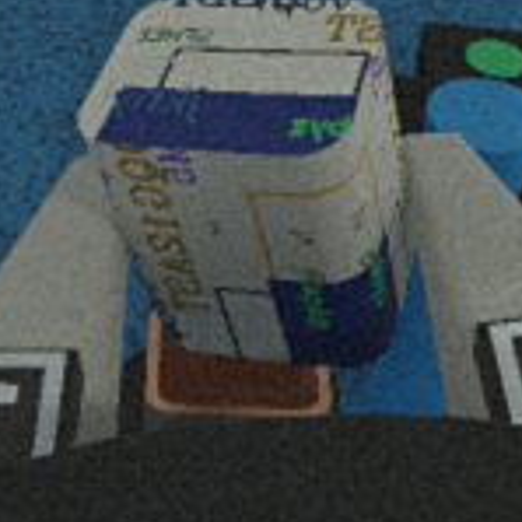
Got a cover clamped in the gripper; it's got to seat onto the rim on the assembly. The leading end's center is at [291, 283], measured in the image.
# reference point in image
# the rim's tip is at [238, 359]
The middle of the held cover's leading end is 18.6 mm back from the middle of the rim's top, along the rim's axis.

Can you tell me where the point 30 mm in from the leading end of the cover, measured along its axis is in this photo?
[238, 95]
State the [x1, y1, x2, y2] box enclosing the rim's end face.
[144, 304, 332, 416]
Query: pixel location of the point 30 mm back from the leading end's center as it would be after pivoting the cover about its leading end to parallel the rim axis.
[327, 72]
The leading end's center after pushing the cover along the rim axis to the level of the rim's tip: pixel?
[272, 384]
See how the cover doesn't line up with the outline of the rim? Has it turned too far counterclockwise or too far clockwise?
clockwise
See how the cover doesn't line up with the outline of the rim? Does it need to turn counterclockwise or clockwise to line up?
counterclockwise
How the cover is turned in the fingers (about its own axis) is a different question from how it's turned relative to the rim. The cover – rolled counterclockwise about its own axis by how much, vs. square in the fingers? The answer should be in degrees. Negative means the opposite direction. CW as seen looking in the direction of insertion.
-18
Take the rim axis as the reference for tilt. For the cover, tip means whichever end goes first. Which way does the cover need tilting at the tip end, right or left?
Left
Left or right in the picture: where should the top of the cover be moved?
Right
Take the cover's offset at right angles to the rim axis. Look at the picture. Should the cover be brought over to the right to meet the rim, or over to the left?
left
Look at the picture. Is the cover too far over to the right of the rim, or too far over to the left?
right
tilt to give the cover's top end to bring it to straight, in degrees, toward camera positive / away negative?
-8°
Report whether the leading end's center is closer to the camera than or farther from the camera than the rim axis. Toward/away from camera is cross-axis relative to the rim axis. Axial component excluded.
closer
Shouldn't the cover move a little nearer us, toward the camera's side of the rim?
No
